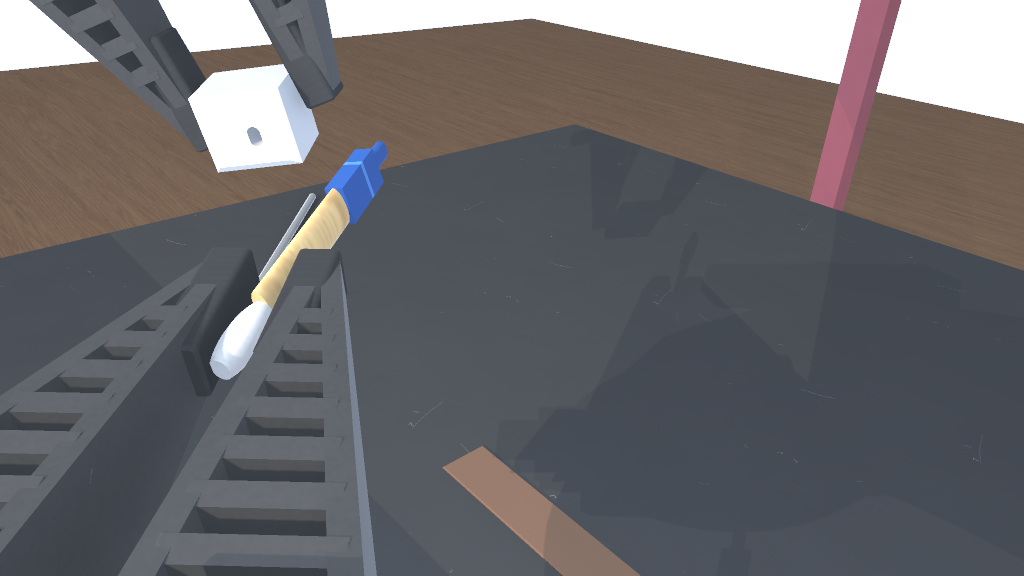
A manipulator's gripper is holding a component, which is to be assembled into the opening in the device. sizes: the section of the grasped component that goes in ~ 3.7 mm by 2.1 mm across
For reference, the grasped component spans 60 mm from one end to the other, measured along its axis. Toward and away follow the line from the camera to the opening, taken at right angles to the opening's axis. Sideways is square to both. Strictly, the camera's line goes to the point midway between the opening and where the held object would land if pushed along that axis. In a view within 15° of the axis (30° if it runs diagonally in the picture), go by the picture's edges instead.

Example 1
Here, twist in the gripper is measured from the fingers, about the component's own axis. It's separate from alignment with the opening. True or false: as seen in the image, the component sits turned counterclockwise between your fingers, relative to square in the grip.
True
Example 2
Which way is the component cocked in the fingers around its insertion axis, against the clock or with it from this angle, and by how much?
Against the clock, 11°
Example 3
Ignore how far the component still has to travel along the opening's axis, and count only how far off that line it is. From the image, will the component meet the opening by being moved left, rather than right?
Yes
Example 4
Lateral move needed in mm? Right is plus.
-22.3 mm
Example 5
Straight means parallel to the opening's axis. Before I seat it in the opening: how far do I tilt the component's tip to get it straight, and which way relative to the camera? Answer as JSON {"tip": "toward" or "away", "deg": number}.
{"tip": "away", "deg": 11}
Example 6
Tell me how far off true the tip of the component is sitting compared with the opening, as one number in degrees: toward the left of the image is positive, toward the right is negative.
-8°
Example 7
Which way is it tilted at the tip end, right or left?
right
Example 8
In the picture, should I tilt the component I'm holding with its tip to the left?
Yes
